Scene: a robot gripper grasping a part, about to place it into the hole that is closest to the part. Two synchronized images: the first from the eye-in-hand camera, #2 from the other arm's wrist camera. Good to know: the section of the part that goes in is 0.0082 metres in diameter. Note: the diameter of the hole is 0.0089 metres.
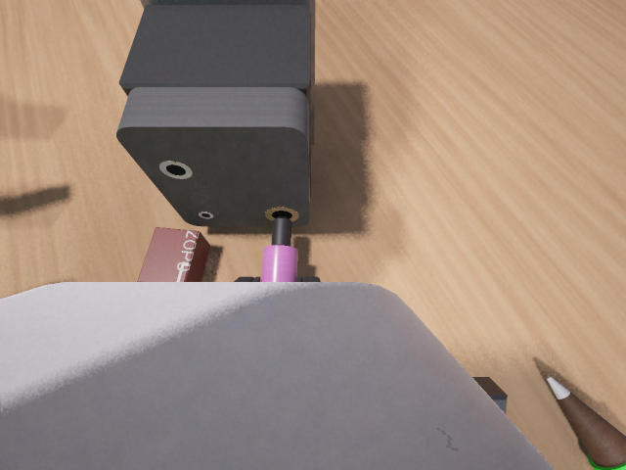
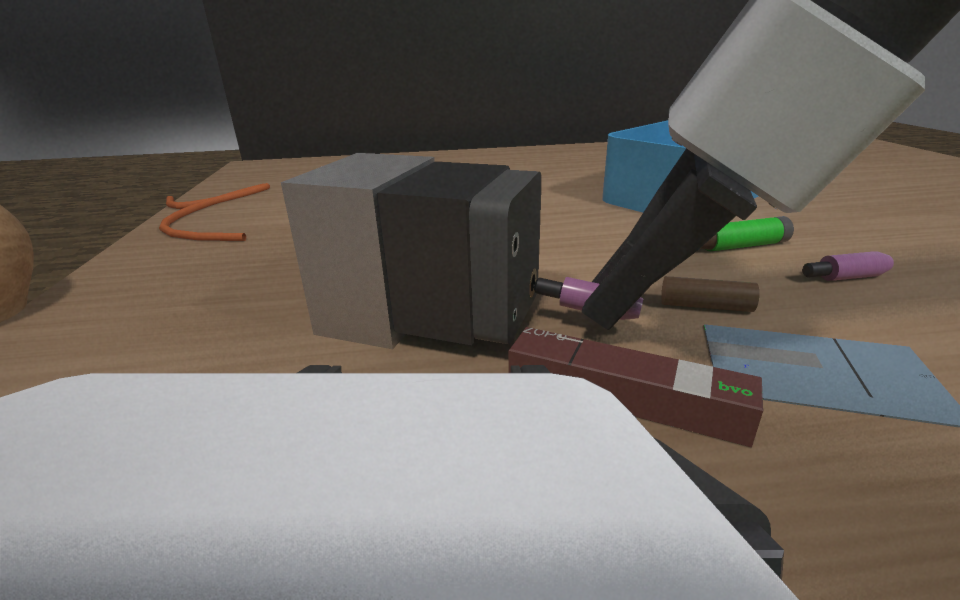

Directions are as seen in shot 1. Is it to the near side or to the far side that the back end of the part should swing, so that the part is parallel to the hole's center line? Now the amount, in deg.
5 deg to the near side
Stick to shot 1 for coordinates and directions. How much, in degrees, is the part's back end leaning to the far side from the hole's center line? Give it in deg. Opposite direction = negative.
5
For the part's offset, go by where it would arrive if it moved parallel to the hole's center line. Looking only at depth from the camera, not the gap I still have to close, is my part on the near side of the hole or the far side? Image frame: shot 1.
It's on the far side.
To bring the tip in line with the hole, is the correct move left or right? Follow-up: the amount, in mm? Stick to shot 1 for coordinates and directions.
0.4 mm left
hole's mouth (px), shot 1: (282, 215)
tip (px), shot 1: (282, 219)
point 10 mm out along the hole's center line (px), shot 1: (281, 236)
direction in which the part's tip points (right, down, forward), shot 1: [0.02, -0.95, 0.32]
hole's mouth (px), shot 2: (533, 282)
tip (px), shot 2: (535, 284)
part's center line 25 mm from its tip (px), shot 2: (585, 296)
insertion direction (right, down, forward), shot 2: [-0.94, -0.13, 0.30]
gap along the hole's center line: 1.3 mm
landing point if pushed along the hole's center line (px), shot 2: (533, 284)
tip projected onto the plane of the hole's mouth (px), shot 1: (282, 216)
